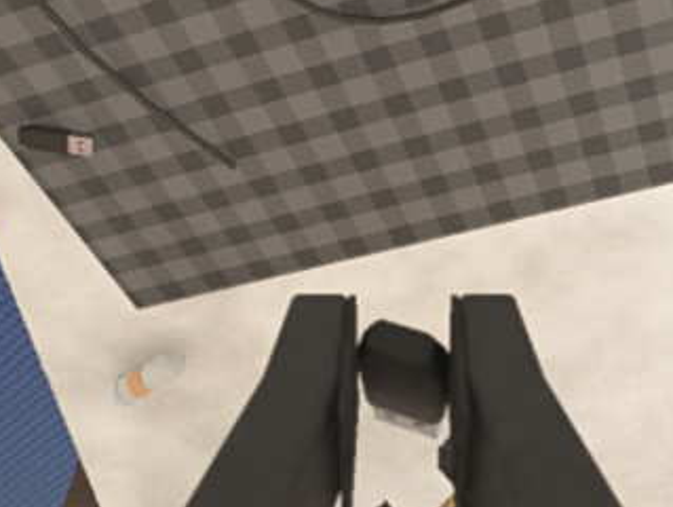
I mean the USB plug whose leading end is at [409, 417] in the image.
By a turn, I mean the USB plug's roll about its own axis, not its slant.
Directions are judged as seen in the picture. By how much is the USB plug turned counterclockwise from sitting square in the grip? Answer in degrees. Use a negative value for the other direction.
-18
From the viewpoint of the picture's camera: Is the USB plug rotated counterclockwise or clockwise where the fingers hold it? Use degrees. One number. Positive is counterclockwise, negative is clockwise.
-18
